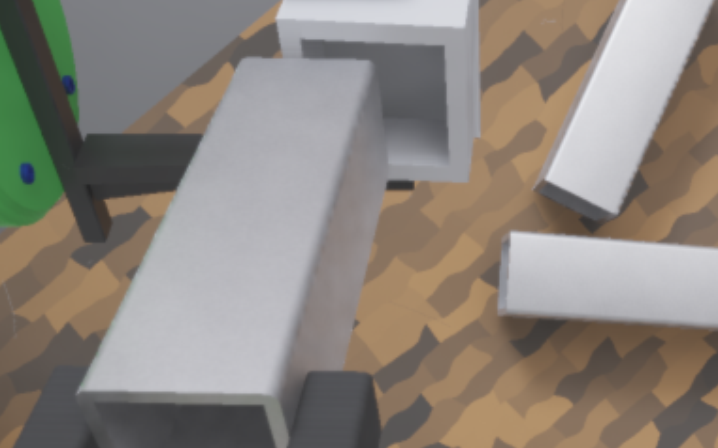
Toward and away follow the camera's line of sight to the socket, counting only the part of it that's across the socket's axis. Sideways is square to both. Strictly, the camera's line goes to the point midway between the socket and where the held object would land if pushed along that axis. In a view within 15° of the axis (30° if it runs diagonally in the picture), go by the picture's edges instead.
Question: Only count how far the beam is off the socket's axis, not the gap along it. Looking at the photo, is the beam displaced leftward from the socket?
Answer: Yes
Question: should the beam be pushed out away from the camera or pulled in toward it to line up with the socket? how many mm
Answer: pulled in toward the camera, 7 mm
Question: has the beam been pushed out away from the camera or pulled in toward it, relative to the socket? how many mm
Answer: pushed out away from the camera, 7 mm
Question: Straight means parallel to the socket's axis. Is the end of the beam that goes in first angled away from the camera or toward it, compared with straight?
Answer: away
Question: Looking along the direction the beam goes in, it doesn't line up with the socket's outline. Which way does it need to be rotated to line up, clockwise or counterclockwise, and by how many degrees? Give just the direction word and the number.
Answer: clockwise 2
